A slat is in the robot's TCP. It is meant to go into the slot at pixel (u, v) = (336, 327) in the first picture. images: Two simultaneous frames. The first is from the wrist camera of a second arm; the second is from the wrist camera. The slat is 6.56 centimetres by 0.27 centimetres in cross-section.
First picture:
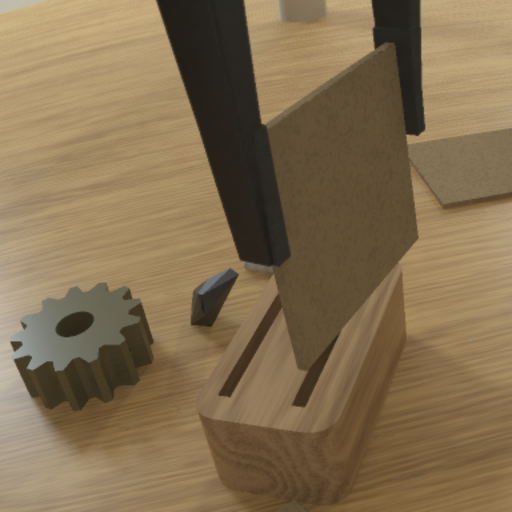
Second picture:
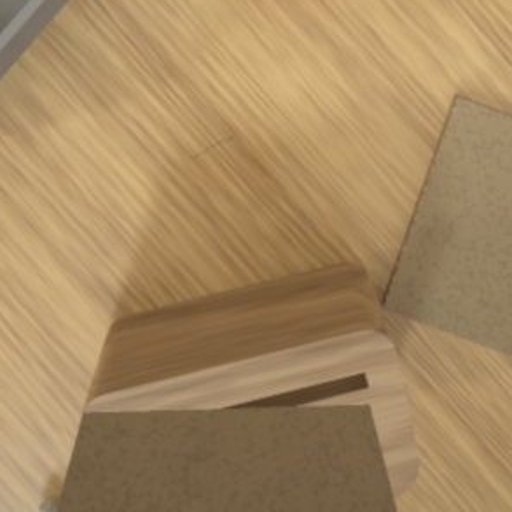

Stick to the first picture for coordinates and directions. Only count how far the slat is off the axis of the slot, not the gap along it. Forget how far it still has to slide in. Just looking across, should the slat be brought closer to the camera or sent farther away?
farther away
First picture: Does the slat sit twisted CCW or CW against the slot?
It sits twisted 13° CW.
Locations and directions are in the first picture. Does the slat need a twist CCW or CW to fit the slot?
It needs a 13° twist CCW.
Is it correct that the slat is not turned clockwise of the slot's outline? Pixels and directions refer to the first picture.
No
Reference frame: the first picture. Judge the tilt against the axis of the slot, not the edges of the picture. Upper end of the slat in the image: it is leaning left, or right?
left
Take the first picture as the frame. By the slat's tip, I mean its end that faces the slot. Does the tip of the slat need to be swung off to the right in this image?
No.
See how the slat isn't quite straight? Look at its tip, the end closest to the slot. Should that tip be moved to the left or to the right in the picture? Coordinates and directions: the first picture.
Left
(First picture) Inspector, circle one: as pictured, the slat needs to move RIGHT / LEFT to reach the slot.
Left
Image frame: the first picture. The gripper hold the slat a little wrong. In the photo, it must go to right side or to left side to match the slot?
Left side
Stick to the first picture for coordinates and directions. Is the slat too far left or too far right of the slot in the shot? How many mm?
Right, 9.0 mm
